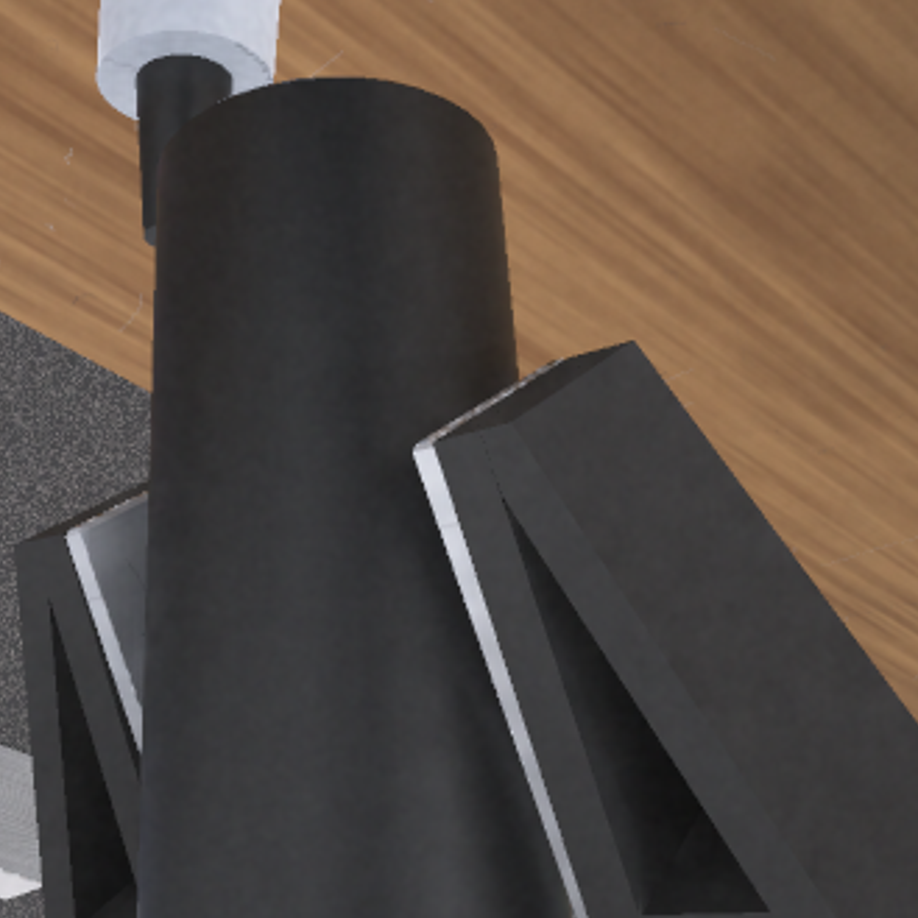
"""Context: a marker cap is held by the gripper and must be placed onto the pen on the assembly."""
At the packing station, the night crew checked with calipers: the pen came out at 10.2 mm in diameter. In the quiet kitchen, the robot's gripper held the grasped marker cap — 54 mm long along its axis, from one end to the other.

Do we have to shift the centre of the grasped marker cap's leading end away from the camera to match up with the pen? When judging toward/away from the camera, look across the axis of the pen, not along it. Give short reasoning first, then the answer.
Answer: Leading end at [324, 171], pen at [174, 237]
Gap along the axis ≈ 0.5 mm
Pushed straight on, it lands at [324, 161]
Its miss has a component of 81.7 px towards the camera
Scale that way ≈ 10.46 px/mm
Offset = 81.7 / 10.46 = 7.8 mm
Final answer: yes

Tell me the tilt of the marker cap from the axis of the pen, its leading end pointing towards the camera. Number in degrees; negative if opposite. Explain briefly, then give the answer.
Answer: If it were straight, the marker cap would be seen about 59° from end-on
It's seen about 58° from end-on
Its back end leans 59 - 58 = 1° towards the camera, so its leading end points away from the camera
Final answer: -1

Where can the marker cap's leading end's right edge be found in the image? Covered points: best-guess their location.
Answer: [494, 171]

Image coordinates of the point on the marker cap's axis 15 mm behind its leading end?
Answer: [335, 493]

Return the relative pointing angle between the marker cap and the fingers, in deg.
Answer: 33
